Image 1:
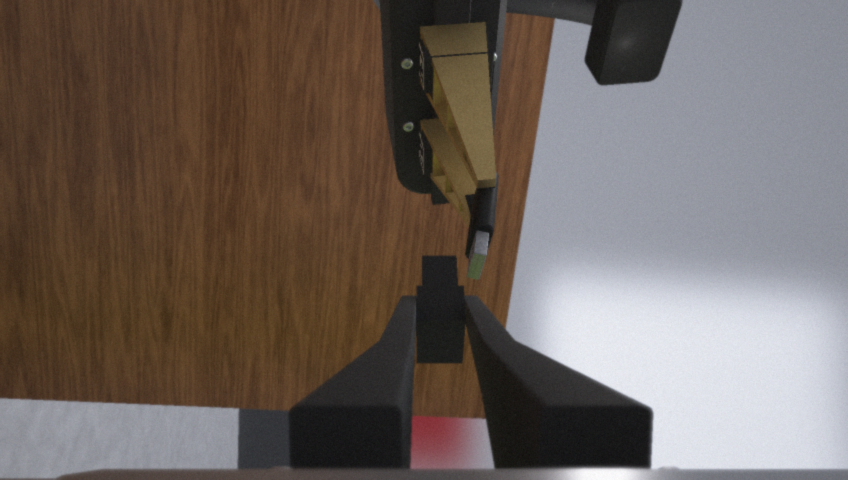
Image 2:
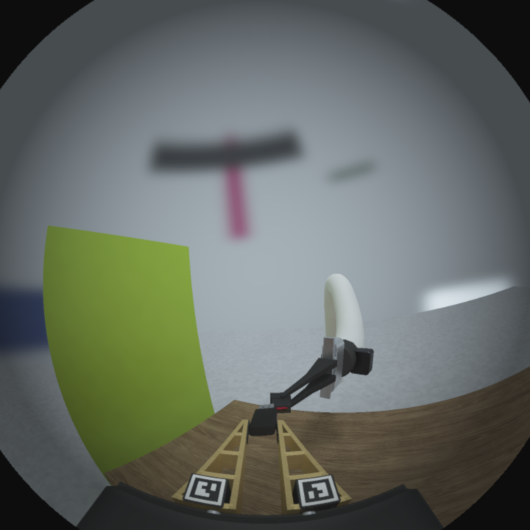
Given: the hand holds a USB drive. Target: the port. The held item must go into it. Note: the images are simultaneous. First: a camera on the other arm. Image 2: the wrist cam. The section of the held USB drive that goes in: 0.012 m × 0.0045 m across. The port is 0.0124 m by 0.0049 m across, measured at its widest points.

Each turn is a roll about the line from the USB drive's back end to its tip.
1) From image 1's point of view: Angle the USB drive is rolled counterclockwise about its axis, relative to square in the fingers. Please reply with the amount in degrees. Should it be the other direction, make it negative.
-9
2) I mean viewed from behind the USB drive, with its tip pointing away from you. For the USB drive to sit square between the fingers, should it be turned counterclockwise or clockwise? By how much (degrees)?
clockwise, 9°
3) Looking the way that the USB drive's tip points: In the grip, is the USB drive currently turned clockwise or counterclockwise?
counterclockwise
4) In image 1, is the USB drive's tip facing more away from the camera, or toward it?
toward
